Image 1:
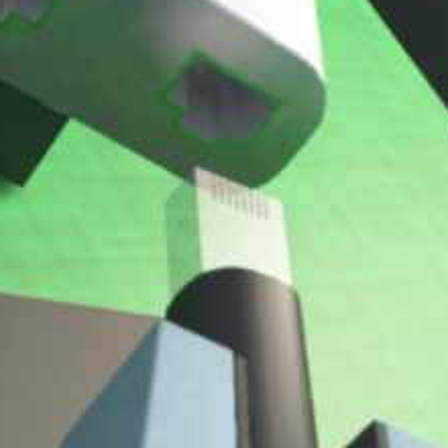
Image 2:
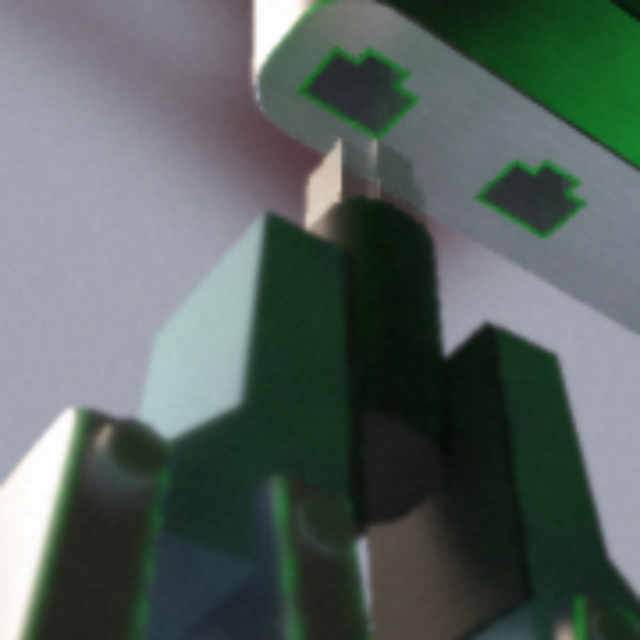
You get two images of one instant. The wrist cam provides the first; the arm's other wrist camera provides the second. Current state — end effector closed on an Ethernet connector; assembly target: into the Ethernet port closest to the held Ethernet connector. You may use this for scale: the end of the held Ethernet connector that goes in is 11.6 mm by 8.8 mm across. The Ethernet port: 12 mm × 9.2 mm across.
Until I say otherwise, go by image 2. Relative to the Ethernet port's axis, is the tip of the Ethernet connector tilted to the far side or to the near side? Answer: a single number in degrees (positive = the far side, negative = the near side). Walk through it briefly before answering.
Tip at (366, 184)
30 mm back along its center line: (366, 335)
If it were straight, that would be at (378, 379)
The difference has a component of 40.0 px to the near side
At about 6.7 px/mm, that's 40.0 / 6.7 = 6.0 mm
Its back end leans asin(6.0 / 30) = 12° that way, so its tip points to the far side
Answer: +12
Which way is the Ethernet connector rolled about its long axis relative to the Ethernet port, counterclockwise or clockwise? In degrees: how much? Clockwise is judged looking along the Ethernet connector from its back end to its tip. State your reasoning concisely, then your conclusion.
Across its tip, its midline runs from (325, 158) to (406, 209)
Matched to the Ethernet port, that would run from (326, 157) to (405, 210)
So it's rolled about 2° counterclockwise
Answer: 2° counterclockwise
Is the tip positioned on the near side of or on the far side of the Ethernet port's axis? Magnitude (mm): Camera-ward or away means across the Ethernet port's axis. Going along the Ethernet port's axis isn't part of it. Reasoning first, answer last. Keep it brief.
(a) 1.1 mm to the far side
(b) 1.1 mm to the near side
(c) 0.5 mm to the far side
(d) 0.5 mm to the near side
Image 2: tip at (366, 184), Ethernet port at (358, 94)
Image 1: tip at (222, 200), Ethernet port at (221, 101)
Let g be the gap along the axis, d the offset away from image 2's camera, and s the offset to the right in image 2
s ≈ 0.3 mm
In image 2 it looks 10.2 mm out along the axis: 0.6 g + 0.8 d = 10.2
In image 1 it looks 10.8 mm out along the axis: 0.53 g - 0.84 d + 0.06 s = 10.8
Solving: g = 18.5 mm, d = -1.1 mm
Answer: b
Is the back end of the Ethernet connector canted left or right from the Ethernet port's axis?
Left
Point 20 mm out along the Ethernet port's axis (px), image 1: (224, 200)
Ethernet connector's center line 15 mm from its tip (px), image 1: (232, 306)
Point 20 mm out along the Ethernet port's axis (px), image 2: (364, 200)
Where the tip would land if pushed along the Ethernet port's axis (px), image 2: (360, 87)
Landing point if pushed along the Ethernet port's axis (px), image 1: (219, 109)
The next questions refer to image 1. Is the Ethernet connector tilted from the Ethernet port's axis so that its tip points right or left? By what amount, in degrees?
2° left
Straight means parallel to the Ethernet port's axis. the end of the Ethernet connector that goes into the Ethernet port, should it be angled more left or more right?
right
